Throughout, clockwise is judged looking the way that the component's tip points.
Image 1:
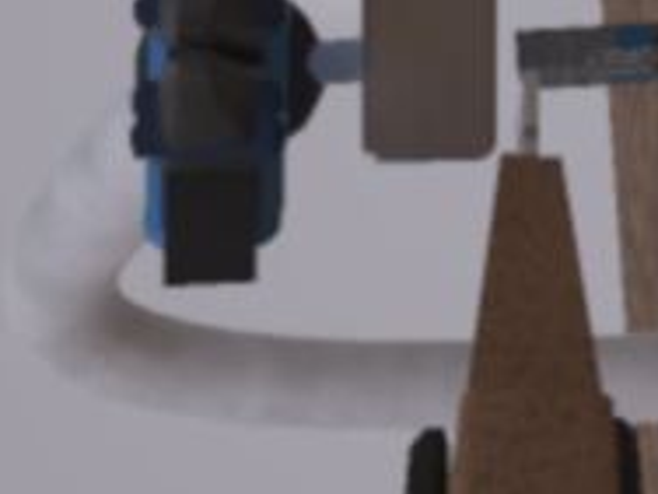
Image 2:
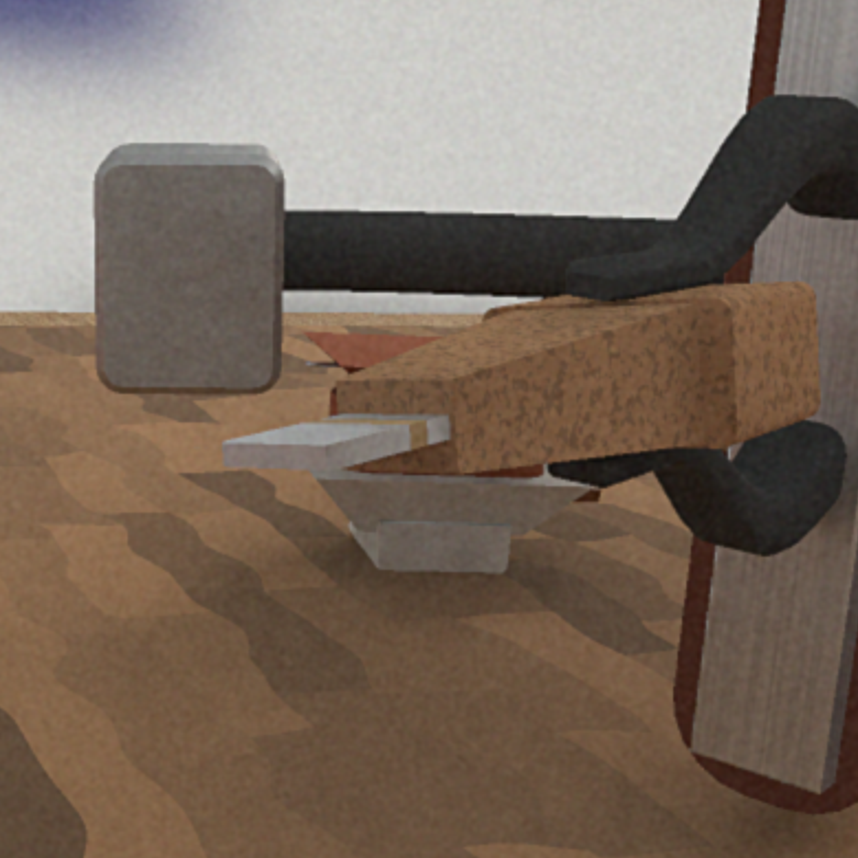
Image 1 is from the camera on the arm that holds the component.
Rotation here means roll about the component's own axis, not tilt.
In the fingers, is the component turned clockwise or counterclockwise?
clockwise
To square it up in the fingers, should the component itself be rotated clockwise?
no
